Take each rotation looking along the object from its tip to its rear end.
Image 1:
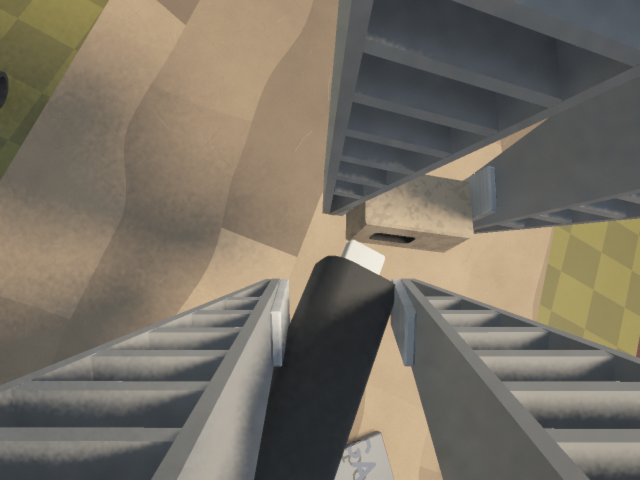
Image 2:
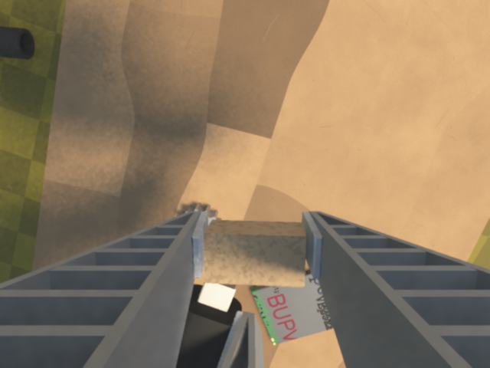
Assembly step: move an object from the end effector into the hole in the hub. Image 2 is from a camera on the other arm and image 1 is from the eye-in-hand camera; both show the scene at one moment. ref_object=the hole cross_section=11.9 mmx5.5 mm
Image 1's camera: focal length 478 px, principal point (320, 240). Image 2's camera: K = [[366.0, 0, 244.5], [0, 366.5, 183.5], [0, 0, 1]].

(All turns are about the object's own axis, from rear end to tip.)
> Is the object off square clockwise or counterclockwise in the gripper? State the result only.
Counterclockwise

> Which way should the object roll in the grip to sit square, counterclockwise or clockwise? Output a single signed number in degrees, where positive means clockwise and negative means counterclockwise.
22

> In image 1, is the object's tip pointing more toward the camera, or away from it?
Away
